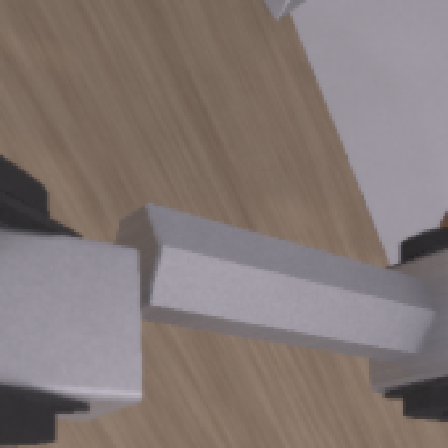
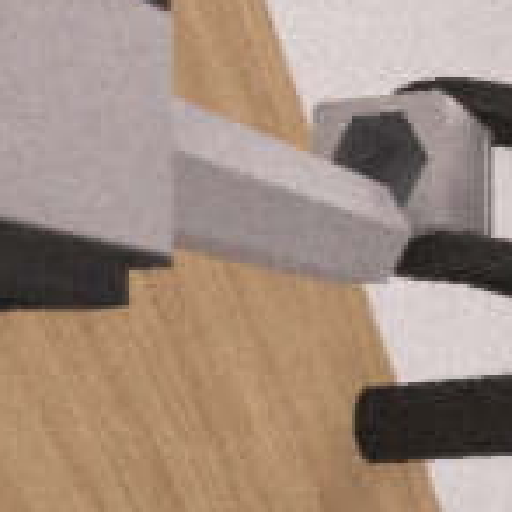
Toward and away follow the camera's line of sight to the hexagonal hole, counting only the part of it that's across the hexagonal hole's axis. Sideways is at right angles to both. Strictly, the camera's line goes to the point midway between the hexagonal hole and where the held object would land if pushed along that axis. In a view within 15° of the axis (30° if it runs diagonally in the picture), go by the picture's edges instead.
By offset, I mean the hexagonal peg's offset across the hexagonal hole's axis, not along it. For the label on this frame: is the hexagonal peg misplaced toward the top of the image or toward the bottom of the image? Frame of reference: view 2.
Bottom
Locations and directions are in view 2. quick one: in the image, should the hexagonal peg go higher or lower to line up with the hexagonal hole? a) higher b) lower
a
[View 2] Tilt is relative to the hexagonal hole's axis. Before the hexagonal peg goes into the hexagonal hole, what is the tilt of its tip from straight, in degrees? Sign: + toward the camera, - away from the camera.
+4.7°
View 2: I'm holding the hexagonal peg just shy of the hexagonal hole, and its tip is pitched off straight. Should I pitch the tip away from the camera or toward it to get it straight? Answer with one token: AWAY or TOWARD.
AWAY
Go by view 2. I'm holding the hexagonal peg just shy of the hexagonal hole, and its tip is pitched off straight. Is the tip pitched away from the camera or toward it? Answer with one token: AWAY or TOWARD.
TOWARD
